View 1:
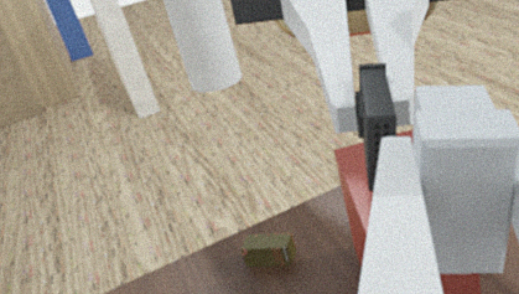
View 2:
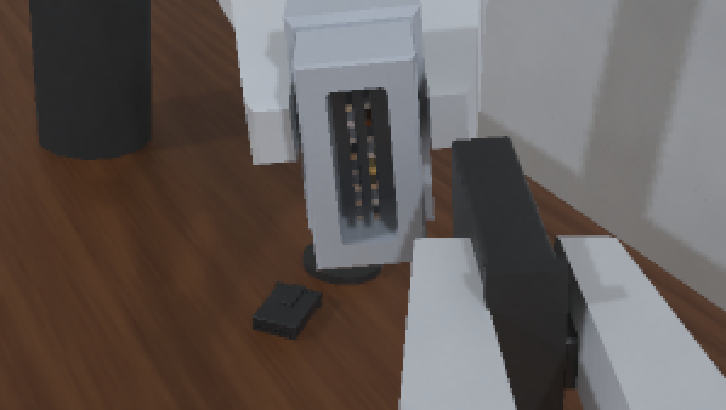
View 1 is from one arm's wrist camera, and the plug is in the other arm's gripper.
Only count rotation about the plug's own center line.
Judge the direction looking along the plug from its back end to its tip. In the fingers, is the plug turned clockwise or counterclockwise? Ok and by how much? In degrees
counterclockwise, 4°
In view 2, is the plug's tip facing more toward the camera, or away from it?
away
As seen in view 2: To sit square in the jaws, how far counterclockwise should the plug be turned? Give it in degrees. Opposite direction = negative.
-4
